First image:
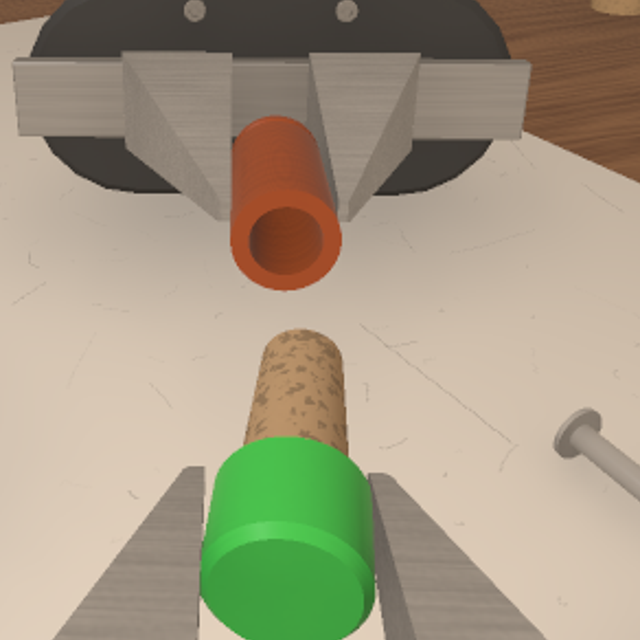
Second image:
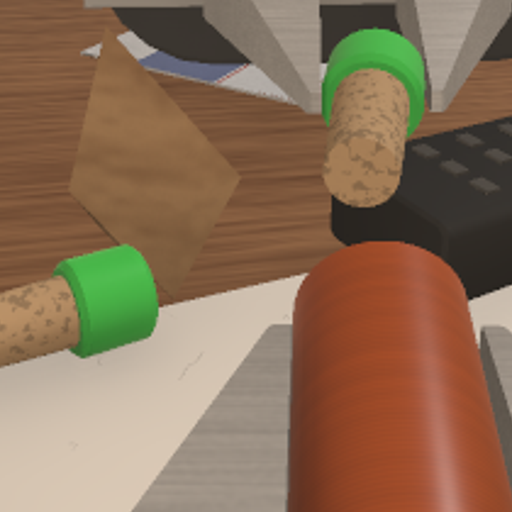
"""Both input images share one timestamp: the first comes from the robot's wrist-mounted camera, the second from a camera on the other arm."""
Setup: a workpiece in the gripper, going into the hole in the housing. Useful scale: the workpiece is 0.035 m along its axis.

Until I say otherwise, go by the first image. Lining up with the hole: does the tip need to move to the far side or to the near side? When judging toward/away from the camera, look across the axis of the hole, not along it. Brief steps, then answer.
The first image: tip at (302, 362), hole at (286, 241)
The second image: tip at (361, 173), hole at (380, 313)
Let g be the gap along the axis, d the offset away from the first image's camera, and s the offset to the right in the first image
s ≈ 0.0 mm
In the first image it looks 15.1 mm out along the axis: 0.43 g + 0.9 d = 15.1
In the second image it looks 17.6 mm out along the axis: 0.63 g - 0.75 d + 0.21 s = 17.6
Solving: g = 30.5 mm, d = 2.2 mm
So: Near side
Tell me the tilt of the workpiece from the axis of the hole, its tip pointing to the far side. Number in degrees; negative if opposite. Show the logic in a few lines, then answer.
If it were straight, the workpiece would be seen about 33° from end-on
It's seen about 36° from end-on
Its tail end leans 36 - 33 = 3° to the far side, so its tip points to the near side
So: -3
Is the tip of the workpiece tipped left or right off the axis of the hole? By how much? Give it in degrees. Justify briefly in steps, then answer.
Tip at (302, 362)
30 mm back along its center line: (287, 554)
If it were straight, that would be at (325, 543)
The difference has a component of 39.3 px left
At about 10.84 px/mm, that's 39.3 / 10.84 = 3.6 mm
Its tail end leans asin(3.6 / 30) = 7° that way, so its tip points right
So: Right, 7°
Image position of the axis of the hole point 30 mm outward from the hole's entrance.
(299, 345)
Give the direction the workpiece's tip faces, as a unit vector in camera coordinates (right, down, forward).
[0.14, -0.44, 0.89]
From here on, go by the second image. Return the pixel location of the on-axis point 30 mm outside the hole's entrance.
(365, 160)
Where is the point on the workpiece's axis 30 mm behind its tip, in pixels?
(374, 84)
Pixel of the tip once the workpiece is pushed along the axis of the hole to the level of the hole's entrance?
(375, 331)
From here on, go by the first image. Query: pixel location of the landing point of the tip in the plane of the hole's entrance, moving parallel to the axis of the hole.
(287, 254)
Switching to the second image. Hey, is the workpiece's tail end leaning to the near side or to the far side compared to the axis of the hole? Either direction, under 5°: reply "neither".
neither
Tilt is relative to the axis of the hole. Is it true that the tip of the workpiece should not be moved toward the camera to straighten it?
Yes
